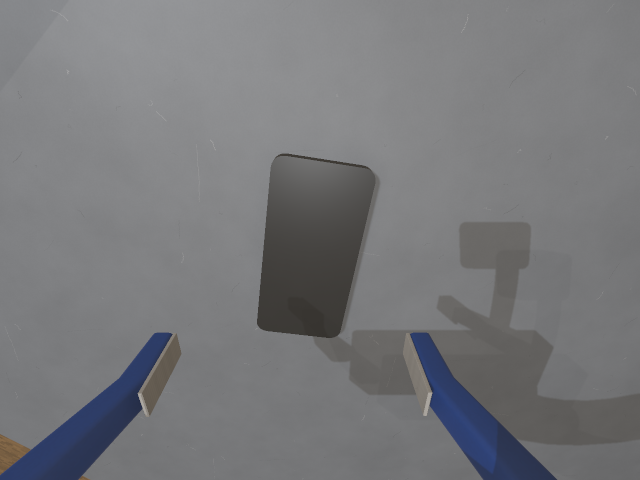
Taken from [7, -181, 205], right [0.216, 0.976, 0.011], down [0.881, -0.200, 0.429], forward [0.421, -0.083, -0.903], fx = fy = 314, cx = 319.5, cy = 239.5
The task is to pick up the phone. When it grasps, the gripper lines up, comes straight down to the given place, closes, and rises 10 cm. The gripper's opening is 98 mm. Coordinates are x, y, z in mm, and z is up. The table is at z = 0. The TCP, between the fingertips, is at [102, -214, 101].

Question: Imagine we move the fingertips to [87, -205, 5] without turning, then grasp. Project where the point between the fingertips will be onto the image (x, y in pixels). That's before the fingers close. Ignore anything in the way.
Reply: [309, 224]

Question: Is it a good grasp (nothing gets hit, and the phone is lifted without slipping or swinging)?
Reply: Yes

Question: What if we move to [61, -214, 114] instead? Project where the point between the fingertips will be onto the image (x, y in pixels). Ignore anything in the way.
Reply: [259, 282]

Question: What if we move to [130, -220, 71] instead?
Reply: [297, 345]
